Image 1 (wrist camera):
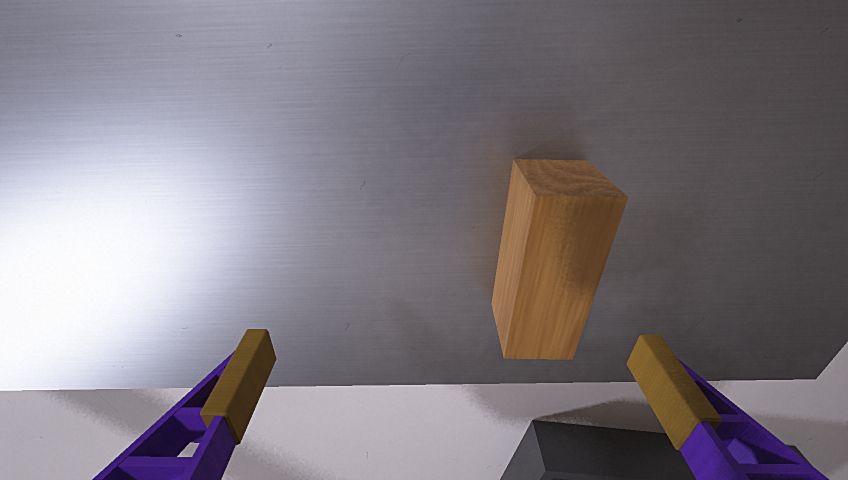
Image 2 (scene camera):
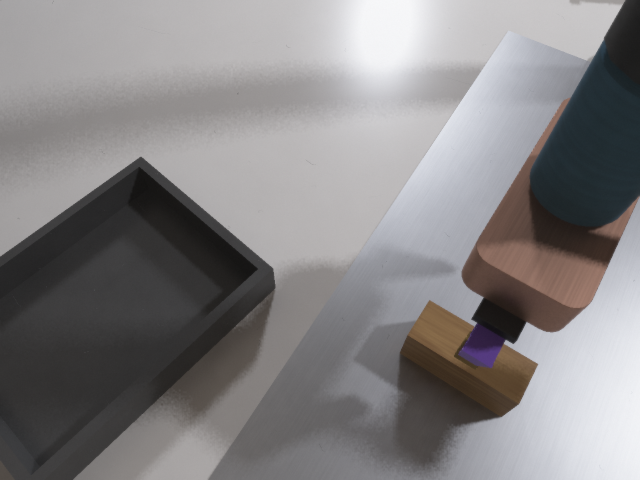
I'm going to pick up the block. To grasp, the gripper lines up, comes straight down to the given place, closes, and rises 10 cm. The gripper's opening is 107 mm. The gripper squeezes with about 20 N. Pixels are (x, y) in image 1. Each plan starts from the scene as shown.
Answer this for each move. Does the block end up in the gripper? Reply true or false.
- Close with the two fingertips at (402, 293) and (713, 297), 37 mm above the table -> false
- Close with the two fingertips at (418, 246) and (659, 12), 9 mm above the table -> false
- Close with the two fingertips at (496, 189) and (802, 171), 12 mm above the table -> false
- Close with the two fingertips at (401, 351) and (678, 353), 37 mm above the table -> false
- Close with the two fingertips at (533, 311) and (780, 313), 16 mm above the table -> false
